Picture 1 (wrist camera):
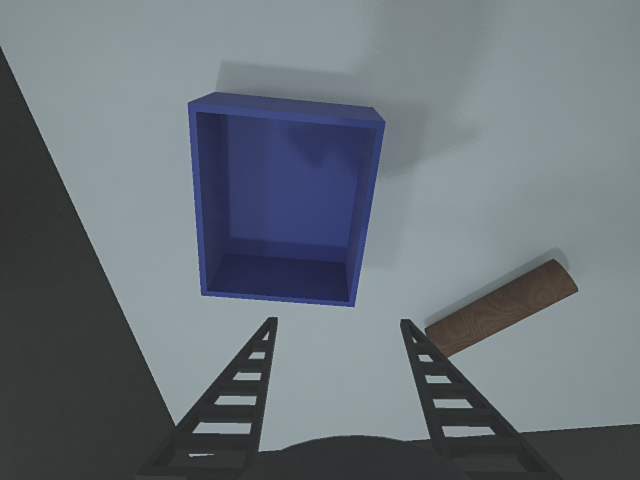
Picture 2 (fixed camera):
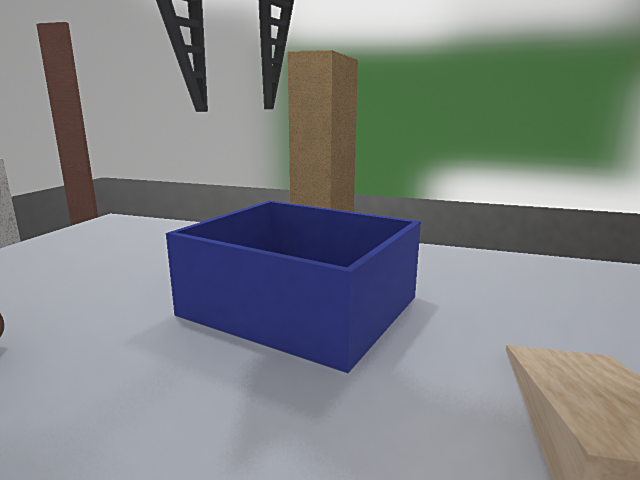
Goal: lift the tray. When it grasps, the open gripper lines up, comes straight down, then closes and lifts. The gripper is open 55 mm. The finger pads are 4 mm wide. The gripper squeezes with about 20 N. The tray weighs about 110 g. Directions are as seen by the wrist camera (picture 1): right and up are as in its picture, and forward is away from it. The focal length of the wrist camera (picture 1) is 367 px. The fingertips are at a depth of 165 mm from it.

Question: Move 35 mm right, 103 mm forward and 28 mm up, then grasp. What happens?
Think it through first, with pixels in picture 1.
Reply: Open fingertips: (342, 250) and (417, 251)
Their height above the table: 19 mm
Way in: clear.
The fingers overlap it by 34 mm from their tips.
Width at the pads: 3 mm
Once gripped, the pads press on it head-on.
Weight: about 110 g
Center of mass: (287, 198), 61 mm horizontally from the middle of where it's gripped
The pads can hold that.
Answer: It's held firmly, and lifts cleanly.

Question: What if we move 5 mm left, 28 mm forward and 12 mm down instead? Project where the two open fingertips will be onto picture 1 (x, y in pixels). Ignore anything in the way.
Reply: (274, 330) and (379, 332)

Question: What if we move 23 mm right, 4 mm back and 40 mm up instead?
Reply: (329, 231) and (455, 233)

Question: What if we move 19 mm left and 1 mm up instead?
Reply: (235, 318) and (357, 320)

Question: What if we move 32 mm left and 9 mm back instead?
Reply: (199, 325) and (329, 327)
